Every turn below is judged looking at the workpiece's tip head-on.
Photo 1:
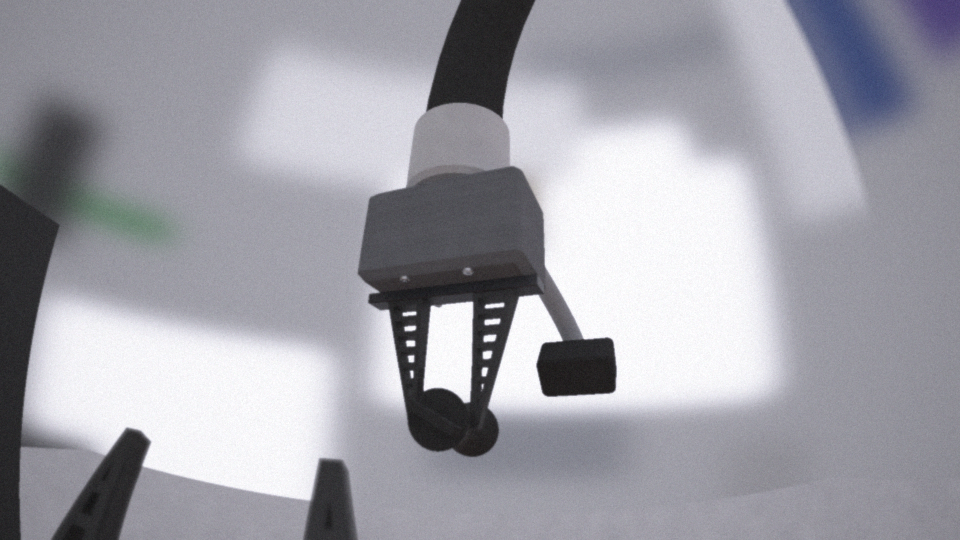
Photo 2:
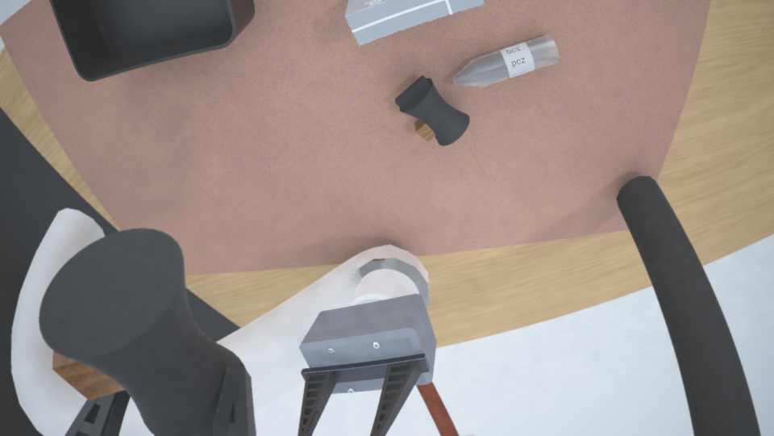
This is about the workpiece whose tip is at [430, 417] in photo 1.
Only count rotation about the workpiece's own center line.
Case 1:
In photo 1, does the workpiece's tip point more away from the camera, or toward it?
toward
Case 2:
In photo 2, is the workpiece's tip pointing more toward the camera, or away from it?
away
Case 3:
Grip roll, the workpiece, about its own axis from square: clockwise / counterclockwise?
clockwise
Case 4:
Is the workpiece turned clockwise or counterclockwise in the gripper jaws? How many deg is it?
28 degrees clockwise
